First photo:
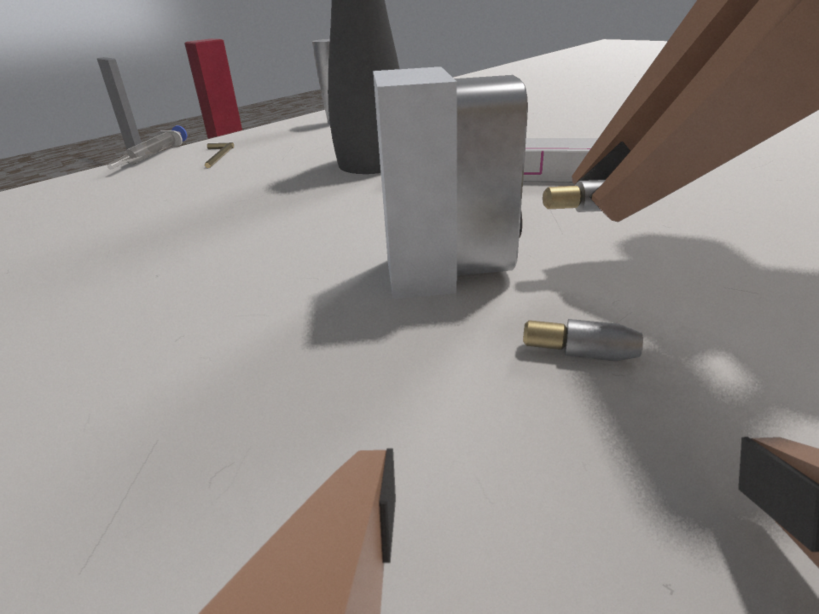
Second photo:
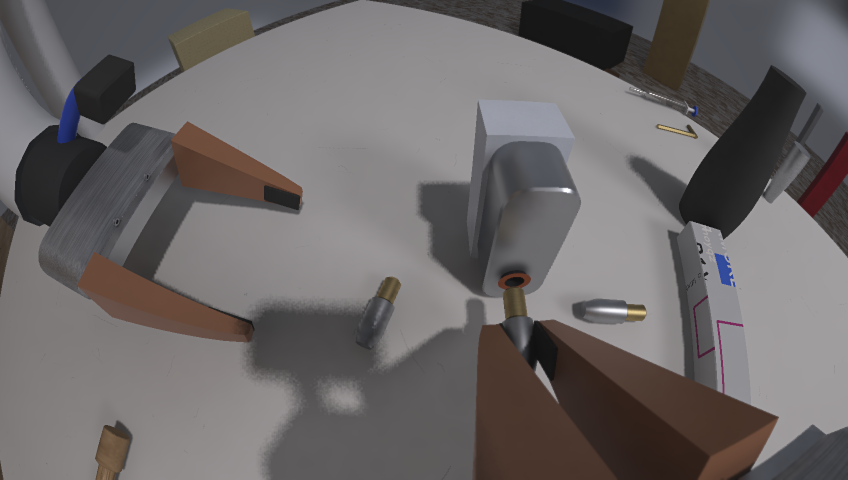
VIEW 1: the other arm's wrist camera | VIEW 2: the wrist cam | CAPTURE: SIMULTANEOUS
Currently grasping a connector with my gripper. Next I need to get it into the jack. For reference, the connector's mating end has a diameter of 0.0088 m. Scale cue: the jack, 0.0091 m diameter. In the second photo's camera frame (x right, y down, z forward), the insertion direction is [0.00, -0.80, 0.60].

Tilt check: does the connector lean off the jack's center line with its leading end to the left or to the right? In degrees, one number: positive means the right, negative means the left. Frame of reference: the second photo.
+1.0
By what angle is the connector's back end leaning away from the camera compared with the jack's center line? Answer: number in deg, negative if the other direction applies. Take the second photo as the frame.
+1.5
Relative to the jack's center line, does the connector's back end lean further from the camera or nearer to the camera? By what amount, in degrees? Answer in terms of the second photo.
further, 1.5 degrees
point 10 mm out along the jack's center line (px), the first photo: (540, 218)
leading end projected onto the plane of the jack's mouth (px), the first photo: (521, 200)
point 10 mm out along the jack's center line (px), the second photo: (517, 302)
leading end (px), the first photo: (544, 198)
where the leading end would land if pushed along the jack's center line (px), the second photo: (509, 270)
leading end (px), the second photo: (512, 289)
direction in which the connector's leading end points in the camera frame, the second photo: [0.01, -0.82, 0.57]
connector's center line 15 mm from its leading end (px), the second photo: (517, 324)
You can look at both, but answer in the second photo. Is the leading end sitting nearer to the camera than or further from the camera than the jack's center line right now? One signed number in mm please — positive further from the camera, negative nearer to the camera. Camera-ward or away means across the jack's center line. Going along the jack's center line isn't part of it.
-11.1
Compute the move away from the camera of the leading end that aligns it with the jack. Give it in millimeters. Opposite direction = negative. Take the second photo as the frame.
+11.1
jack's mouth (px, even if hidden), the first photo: (517, 220)
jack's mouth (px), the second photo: (514, 281)
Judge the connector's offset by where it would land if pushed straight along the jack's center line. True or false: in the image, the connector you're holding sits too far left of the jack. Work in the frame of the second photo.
True
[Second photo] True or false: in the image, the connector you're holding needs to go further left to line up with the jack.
False
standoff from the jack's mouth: 9.4 mm
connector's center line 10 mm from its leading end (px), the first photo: (569, 197)
